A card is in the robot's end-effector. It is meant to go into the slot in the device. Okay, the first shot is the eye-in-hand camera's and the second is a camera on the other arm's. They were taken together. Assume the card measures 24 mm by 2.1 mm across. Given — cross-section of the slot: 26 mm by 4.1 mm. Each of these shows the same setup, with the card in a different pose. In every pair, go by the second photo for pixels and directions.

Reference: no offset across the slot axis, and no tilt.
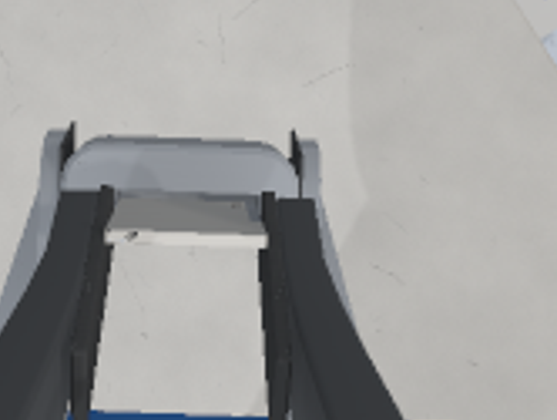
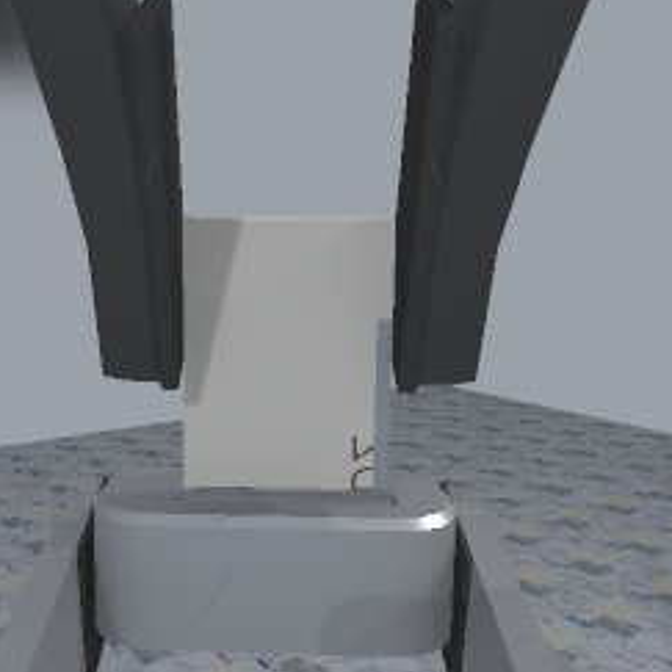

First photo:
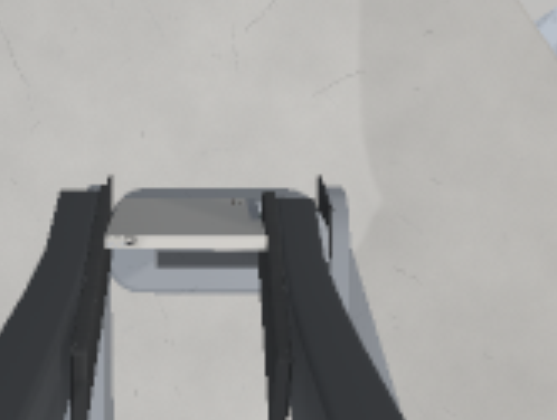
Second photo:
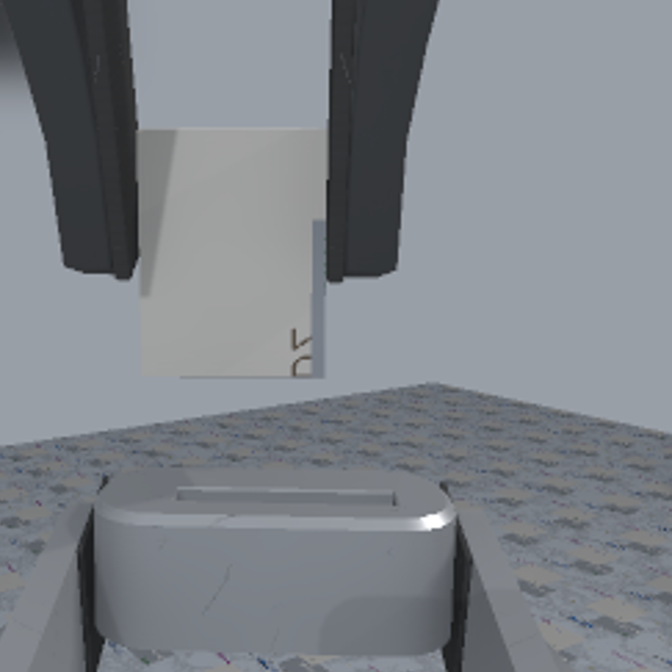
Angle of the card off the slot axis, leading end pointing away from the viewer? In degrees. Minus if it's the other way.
0

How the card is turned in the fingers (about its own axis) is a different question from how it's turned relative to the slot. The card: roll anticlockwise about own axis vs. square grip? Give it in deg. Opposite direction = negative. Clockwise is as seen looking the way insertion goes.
+2

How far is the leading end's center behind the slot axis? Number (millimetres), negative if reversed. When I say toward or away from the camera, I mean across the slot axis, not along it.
+12.5

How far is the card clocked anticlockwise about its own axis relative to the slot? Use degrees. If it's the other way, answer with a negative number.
0

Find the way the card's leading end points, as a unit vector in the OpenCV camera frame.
[0.00, 0.99, 0.15]

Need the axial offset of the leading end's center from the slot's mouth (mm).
11.7 mm

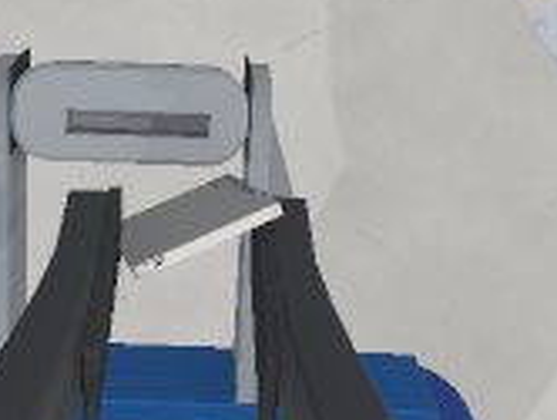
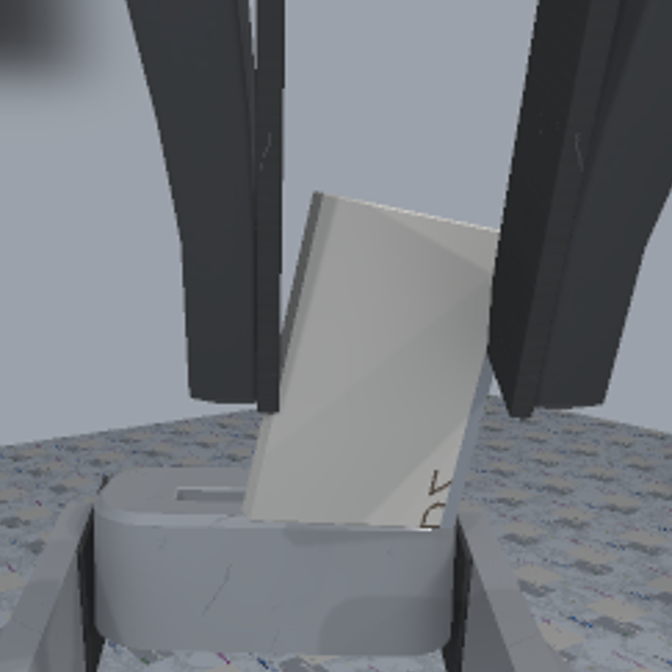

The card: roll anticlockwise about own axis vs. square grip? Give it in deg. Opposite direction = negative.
+24

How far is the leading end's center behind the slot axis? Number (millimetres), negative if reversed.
-13.6

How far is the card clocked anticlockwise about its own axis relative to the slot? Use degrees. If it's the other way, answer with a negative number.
+24

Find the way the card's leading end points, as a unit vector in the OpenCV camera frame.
[-0.21, 0.97, 0.15]

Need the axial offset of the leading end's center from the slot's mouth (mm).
2.8 mm

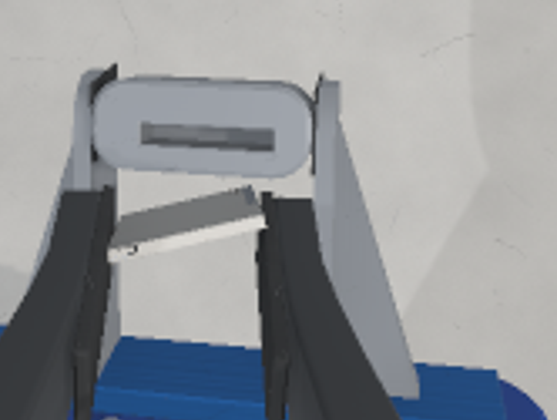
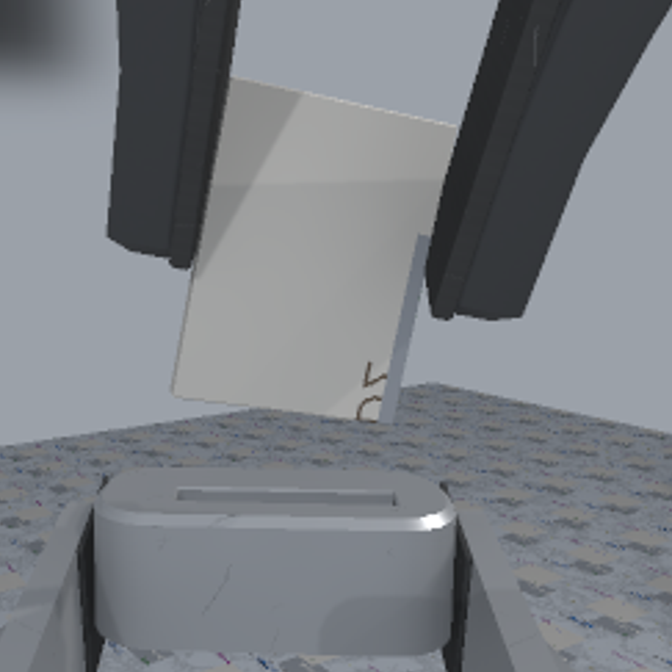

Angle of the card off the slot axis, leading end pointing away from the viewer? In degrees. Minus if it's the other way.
-1

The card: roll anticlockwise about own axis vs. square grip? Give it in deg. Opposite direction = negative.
+15

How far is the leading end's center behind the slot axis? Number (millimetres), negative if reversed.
-11.0

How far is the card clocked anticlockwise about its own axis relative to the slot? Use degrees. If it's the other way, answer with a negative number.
+15

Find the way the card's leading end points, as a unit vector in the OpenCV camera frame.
[-0.19, 0.97, 0.13]

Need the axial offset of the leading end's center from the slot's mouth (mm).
13.6 mm

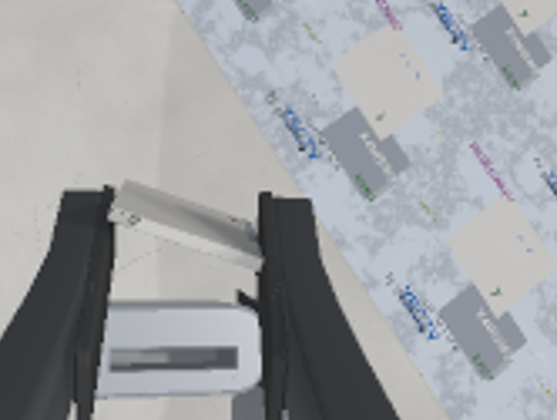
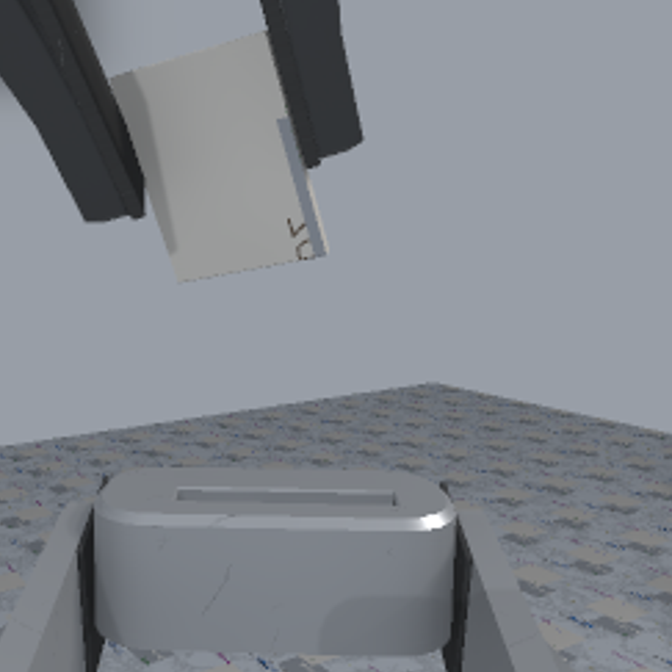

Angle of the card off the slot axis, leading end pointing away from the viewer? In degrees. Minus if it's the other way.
+12

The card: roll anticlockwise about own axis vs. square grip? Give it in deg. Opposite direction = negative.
-17

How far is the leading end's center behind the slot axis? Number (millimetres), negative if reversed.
+29.1

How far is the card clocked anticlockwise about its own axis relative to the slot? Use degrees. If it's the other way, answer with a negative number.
-17

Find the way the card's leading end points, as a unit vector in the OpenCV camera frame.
[0.29, 0.90, 0.32]

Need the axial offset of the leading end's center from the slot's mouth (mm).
24.3 mm

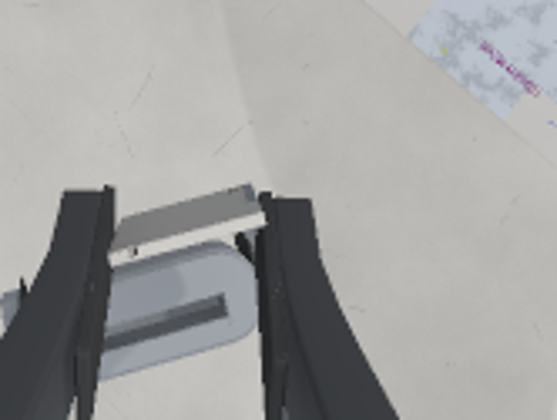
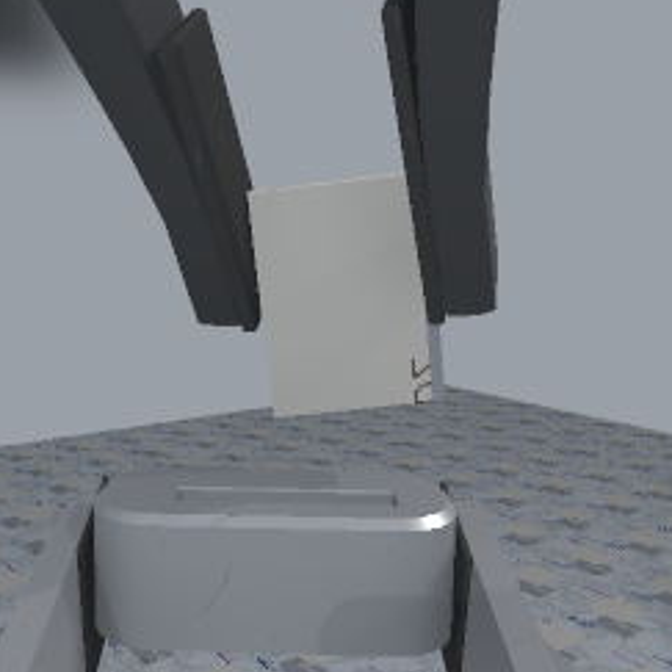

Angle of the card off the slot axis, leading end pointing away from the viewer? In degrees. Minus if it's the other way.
+4

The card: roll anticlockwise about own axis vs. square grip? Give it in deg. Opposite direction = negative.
+17

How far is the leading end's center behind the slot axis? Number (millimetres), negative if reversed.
+20.6

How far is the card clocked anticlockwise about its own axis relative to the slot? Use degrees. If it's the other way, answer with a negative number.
+1

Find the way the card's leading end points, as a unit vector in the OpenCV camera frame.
[0.12, 0.97, 0.19]

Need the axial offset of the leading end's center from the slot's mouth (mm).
5.5 mm
